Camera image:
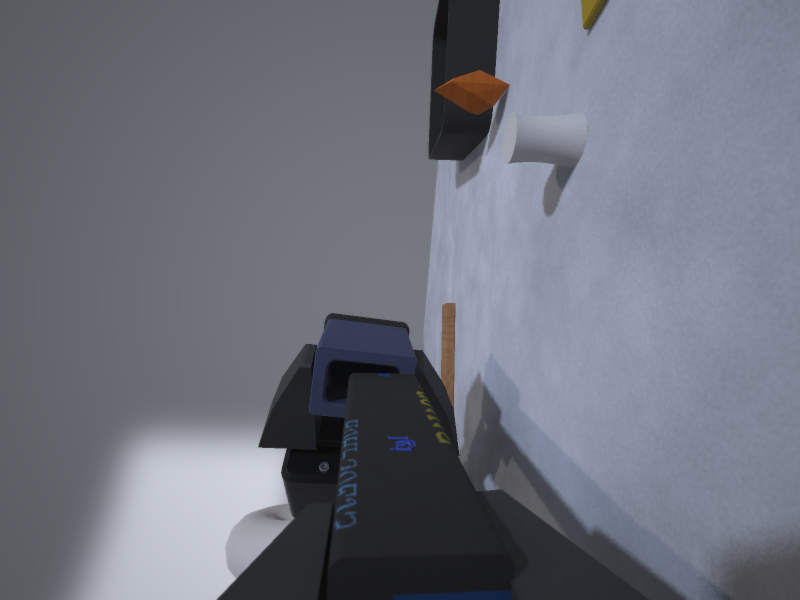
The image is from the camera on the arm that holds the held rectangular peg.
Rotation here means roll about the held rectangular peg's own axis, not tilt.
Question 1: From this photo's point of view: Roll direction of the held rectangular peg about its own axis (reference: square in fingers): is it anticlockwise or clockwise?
Clockwise

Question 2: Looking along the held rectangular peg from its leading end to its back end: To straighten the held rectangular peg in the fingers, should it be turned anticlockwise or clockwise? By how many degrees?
5 degrees clockwise
